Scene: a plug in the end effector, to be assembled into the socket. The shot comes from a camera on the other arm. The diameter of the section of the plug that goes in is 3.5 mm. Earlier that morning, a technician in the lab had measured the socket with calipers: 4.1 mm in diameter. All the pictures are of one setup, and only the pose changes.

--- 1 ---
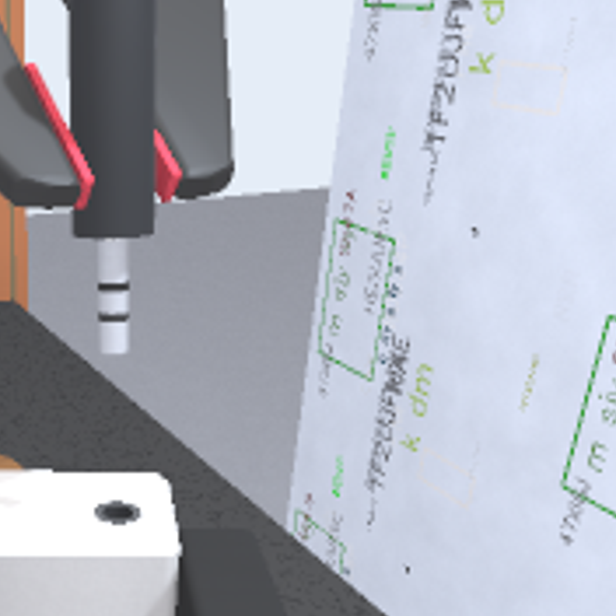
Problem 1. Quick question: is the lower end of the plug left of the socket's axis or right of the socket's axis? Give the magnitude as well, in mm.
left, 1 mm

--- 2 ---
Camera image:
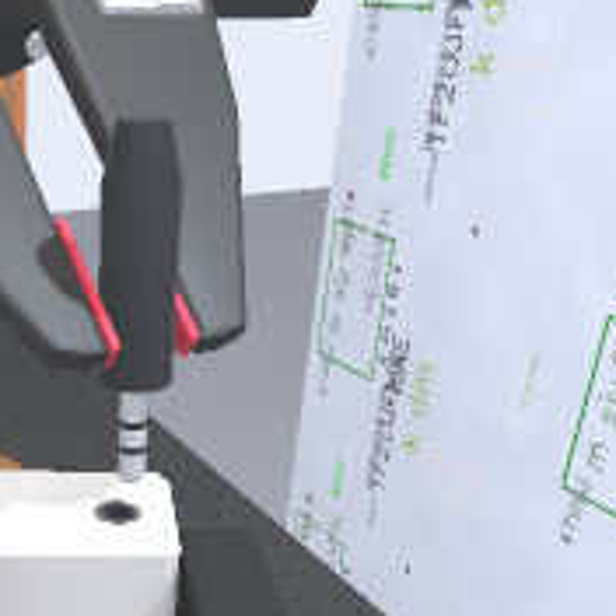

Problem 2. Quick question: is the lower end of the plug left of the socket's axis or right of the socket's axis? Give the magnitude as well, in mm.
right, 2 mm

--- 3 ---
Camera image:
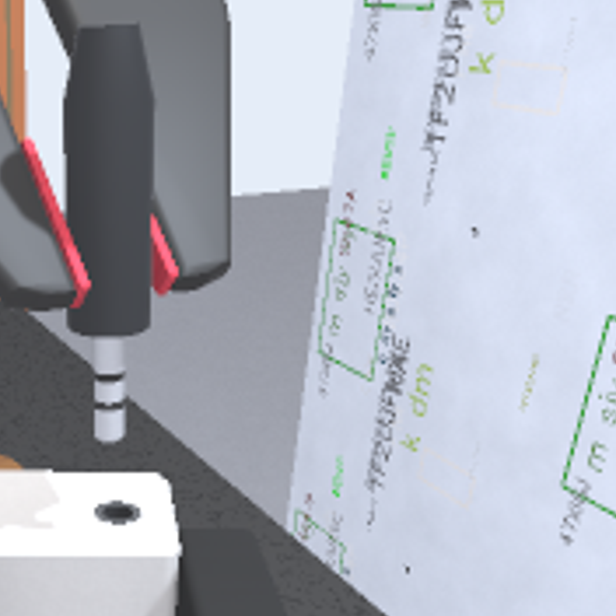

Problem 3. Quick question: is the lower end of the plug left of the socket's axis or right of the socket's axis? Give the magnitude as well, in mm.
left, 1 mm

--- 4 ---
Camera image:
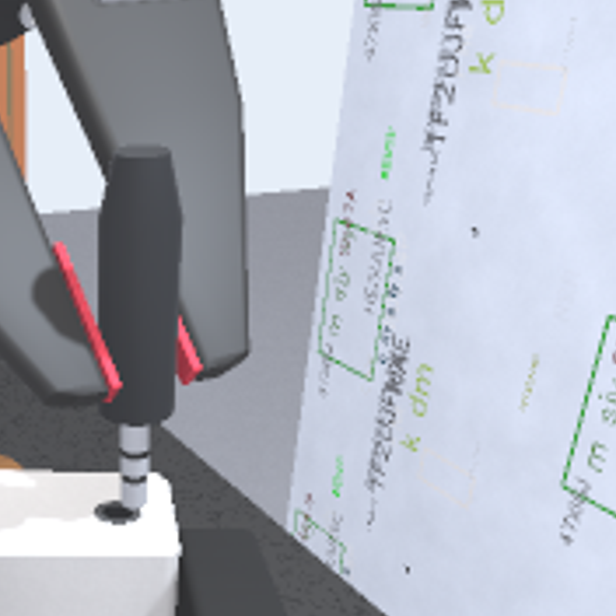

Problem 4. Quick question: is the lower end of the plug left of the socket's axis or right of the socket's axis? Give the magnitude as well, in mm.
right, 2 mm

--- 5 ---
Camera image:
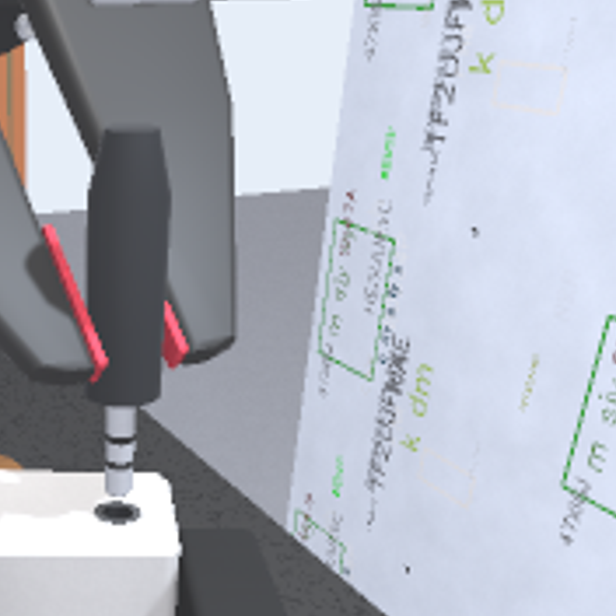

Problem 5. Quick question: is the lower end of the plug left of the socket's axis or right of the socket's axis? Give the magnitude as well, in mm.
0 mm

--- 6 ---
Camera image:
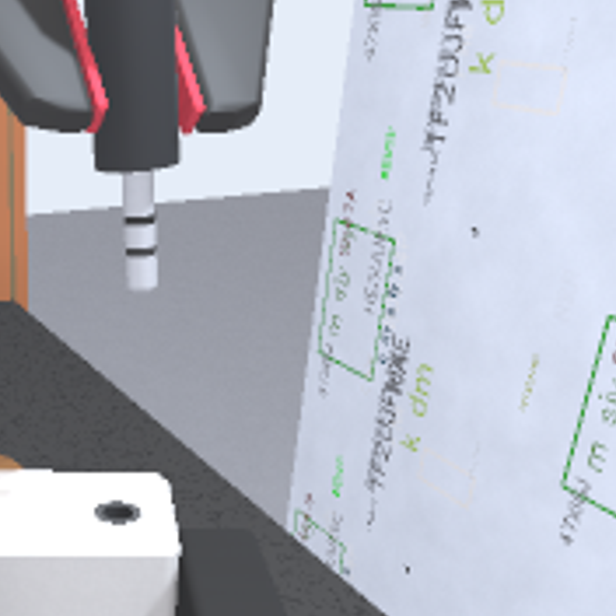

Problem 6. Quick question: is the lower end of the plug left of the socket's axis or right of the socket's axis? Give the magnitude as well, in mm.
right, 2 mm

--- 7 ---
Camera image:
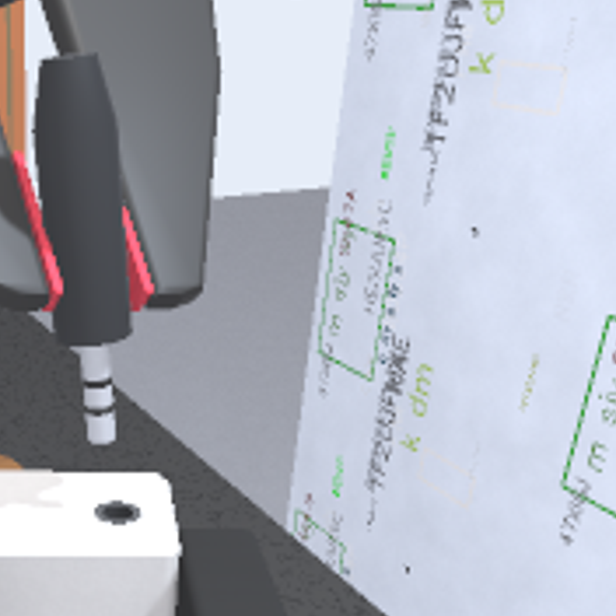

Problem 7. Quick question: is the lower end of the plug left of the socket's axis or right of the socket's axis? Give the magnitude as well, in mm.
left, 2 mm

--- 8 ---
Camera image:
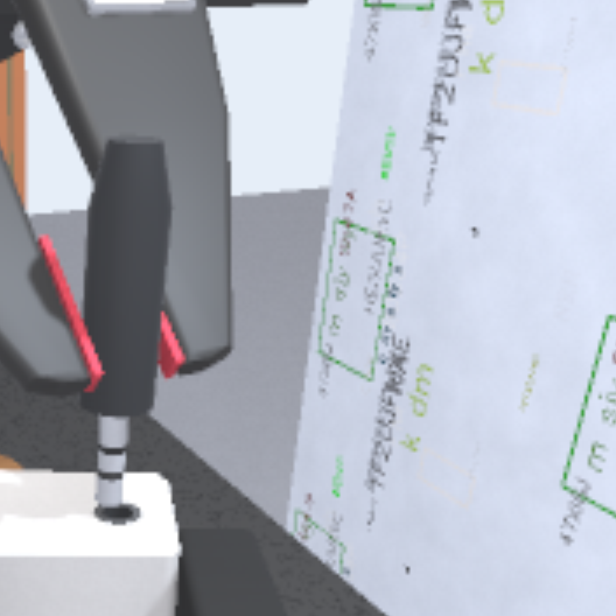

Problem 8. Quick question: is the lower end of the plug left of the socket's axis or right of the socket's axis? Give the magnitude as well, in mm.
left, 1 mm
